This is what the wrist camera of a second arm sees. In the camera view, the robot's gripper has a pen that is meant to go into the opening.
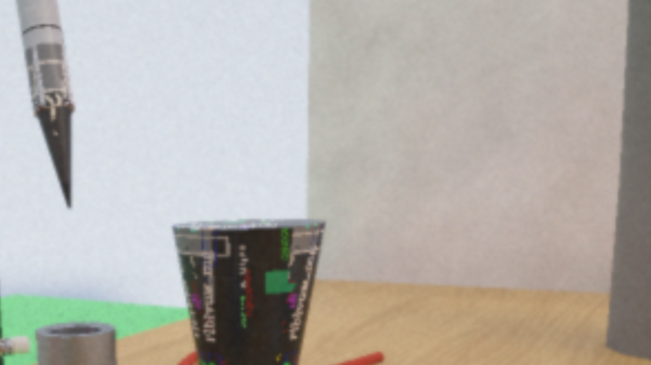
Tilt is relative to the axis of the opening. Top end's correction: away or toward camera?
toward
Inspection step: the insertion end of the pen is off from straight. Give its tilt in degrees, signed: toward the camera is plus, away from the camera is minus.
14°
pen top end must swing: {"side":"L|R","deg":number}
{"side":"R","deg":6}
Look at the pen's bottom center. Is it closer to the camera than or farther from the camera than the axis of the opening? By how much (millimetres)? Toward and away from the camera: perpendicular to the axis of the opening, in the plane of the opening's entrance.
Hard to tell from this view: somewhere between 0 mm and 12 mm farther. A closer look or another angle would help.
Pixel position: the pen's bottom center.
[69, 208]
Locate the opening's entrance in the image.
[75, 328]
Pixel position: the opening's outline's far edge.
[75, 323]
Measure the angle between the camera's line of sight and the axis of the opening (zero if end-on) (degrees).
79
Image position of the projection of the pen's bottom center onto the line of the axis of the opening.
[69, 209]
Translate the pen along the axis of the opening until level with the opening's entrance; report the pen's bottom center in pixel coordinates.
[75, 324]
